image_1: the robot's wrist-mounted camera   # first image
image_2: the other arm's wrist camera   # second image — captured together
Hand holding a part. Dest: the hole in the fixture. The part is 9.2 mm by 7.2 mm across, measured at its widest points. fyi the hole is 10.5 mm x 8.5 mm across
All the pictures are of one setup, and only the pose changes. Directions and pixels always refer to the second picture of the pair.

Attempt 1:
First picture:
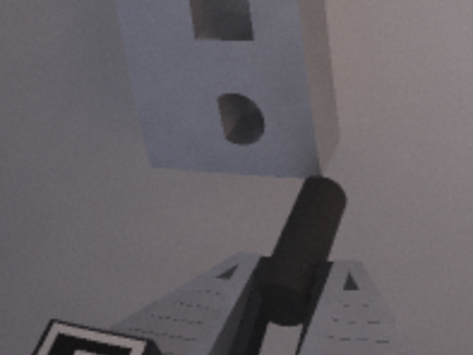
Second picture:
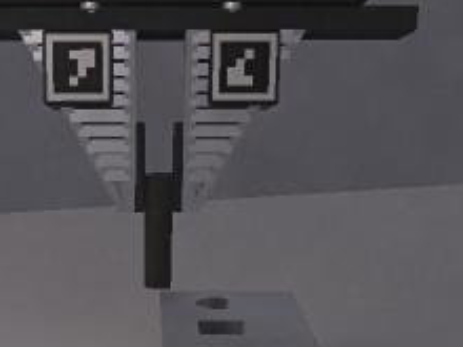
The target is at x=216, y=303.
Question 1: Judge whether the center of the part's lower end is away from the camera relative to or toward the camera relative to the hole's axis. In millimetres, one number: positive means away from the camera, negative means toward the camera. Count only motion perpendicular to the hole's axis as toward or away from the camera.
14.4
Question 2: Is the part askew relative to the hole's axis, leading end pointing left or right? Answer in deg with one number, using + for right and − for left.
0
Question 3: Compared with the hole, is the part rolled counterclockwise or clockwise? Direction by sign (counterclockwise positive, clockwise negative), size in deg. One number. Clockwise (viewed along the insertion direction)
0
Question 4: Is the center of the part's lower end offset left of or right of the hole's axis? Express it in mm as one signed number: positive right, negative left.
-14.7
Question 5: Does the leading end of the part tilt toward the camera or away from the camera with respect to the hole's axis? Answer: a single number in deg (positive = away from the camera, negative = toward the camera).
-2

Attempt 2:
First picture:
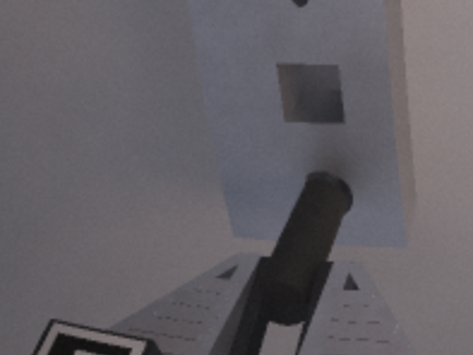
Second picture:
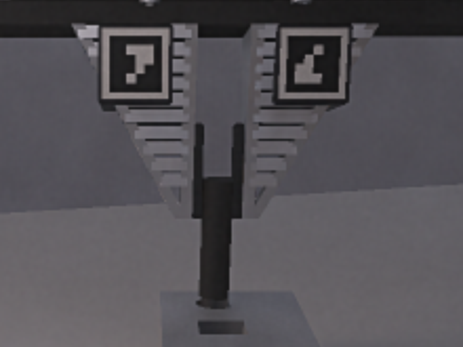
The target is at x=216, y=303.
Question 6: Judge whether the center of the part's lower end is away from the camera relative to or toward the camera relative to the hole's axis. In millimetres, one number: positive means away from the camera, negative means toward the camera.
-0.3
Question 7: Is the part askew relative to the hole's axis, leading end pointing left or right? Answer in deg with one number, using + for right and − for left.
0
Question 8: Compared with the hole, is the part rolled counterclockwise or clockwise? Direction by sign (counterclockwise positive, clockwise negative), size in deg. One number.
0
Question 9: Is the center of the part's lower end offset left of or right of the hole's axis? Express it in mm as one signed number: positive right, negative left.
0.0
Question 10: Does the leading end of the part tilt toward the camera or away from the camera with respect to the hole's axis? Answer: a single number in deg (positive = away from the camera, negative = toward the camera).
0

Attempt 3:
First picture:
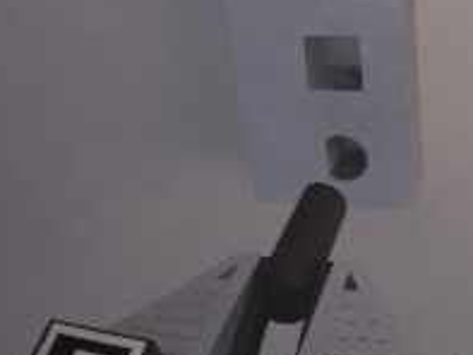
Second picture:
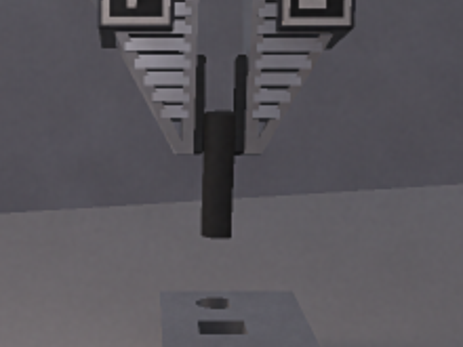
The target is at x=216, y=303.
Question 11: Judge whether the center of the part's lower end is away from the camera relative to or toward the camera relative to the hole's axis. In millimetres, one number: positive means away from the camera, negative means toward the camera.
0.4
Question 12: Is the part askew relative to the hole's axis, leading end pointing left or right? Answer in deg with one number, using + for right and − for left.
0
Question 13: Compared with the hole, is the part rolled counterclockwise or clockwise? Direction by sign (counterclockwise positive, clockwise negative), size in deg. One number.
0
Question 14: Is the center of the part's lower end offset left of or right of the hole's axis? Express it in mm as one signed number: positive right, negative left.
0.0
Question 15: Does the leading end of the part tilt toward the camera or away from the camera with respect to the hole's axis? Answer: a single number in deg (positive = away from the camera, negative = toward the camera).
0

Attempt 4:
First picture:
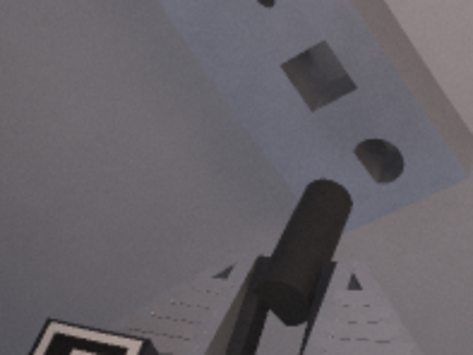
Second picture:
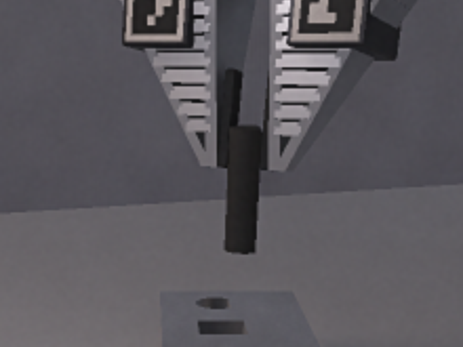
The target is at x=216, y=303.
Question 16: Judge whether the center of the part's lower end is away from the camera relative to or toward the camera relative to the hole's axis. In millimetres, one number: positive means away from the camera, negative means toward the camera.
-2.6
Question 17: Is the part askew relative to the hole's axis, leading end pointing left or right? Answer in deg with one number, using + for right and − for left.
0
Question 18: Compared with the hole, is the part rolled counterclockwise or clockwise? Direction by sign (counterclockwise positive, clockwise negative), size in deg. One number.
2
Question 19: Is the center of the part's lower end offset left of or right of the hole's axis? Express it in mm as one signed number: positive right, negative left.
6.0
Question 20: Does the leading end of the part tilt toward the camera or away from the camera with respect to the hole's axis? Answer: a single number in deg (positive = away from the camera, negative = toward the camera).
0

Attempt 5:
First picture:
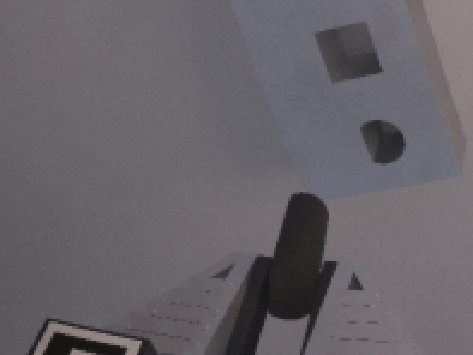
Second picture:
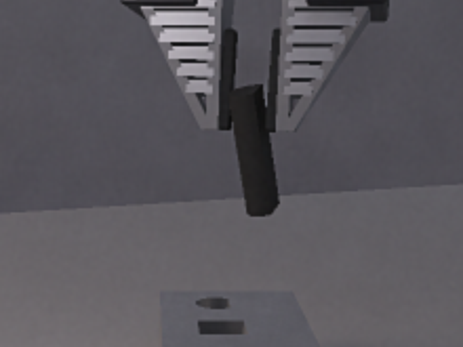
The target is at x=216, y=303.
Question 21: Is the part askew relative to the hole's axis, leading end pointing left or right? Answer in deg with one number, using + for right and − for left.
12
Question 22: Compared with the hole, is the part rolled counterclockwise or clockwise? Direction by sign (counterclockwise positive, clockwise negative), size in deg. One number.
-22
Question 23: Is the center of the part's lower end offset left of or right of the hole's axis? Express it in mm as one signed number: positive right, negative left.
11.0
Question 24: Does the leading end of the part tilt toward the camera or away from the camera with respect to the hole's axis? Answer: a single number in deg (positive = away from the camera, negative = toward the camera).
8
